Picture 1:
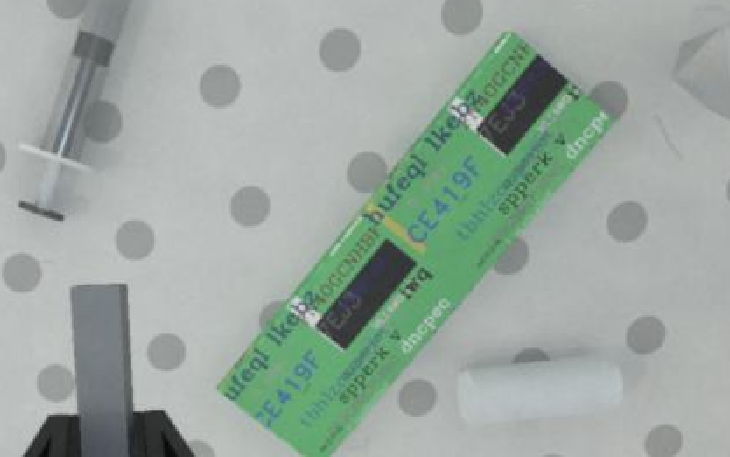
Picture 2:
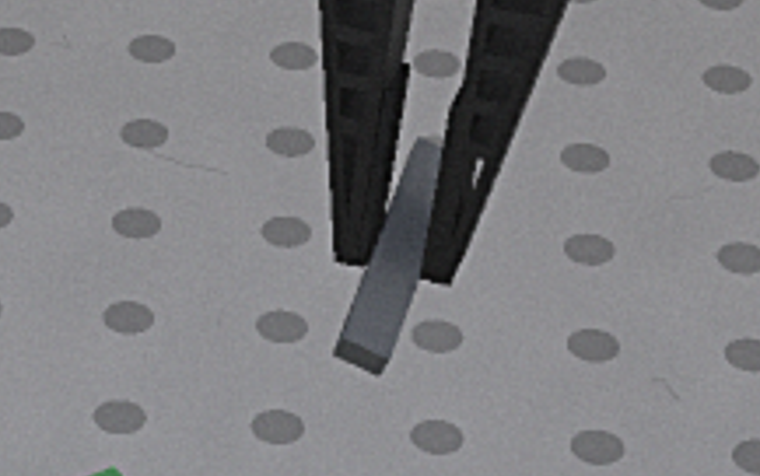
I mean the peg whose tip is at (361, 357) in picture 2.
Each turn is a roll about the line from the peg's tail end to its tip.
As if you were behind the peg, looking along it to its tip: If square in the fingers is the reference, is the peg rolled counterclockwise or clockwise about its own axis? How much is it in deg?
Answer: Counterclockwise, 18 degrees

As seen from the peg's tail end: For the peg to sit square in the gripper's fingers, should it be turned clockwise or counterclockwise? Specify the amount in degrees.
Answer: Clockwise, 18 degrees

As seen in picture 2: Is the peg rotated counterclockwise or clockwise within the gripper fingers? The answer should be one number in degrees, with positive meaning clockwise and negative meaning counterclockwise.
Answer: 18
